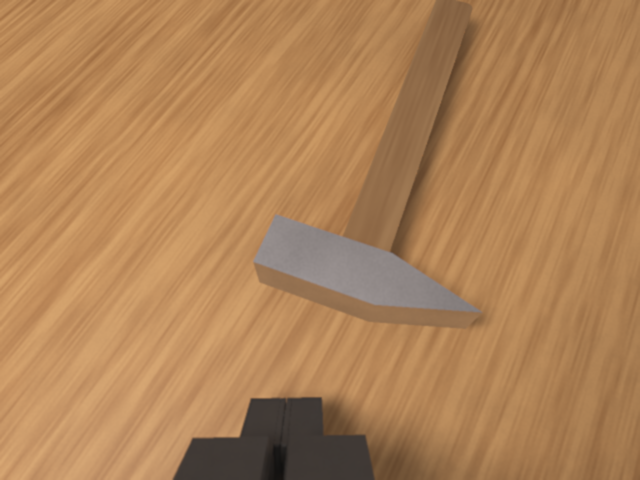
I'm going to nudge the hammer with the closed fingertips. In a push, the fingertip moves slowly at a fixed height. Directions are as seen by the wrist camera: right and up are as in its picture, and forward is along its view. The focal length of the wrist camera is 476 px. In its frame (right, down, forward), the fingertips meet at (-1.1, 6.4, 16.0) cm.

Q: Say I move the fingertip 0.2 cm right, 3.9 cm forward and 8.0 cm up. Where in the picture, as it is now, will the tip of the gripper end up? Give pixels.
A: (299, 201)

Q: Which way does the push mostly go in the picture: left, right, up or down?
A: up

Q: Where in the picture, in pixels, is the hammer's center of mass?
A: (355, 256)

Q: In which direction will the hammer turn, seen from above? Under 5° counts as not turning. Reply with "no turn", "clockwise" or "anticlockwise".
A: clockwise
